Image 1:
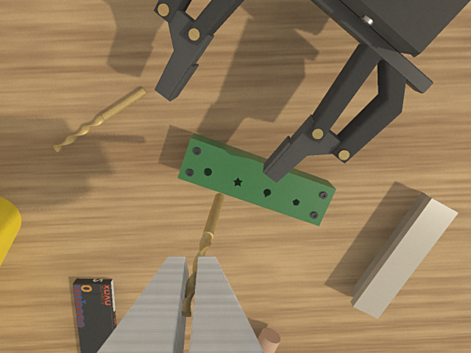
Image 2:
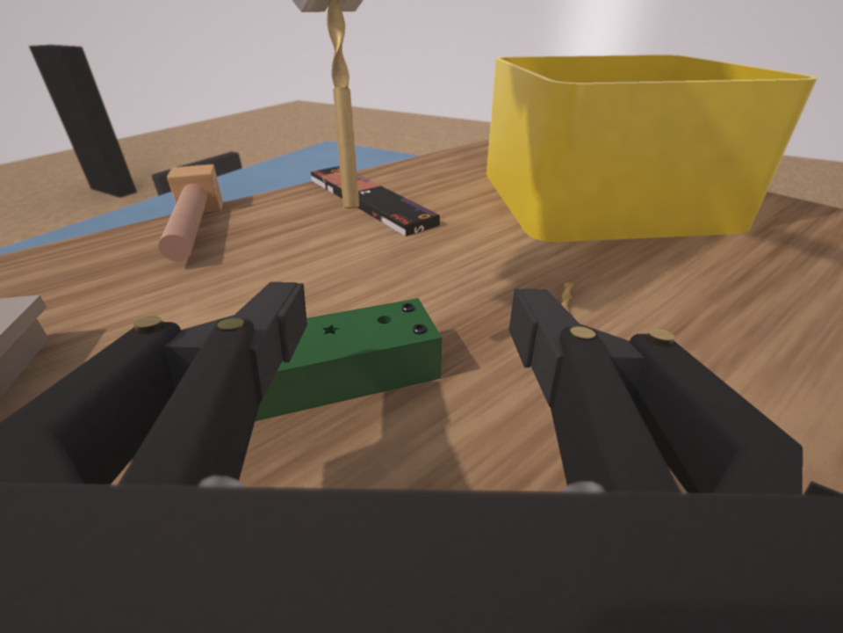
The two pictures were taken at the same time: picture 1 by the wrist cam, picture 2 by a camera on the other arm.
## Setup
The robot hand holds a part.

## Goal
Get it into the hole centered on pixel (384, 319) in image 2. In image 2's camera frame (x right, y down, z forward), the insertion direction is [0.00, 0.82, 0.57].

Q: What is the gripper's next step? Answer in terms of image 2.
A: Tilt the part's back end 14° toward the viewer, pivoting on its leading end. Move the part 6.9 mm to the right and 3.6 mm away from the viewer. Then slide it straight in.
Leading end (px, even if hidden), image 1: (219, 196)
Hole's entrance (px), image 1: (207, 171)
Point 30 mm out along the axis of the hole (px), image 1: (203, 189)
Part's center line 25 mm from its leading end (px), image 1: (209, 231)
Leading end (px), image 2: (351, 207)
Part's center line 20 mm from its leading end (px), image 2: (344, 125)
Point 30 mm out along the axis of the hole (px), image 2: (378, 234)
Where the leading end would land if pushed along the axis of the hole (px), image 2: (363, 328)
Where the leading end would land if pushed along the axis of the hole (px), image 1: (222, 172)
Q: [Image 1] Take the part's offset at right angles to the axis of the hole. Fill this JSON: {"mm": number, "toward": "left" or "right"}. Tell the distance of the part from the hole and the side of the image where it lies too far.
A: {"mm": 7.7, "toward": "right"}
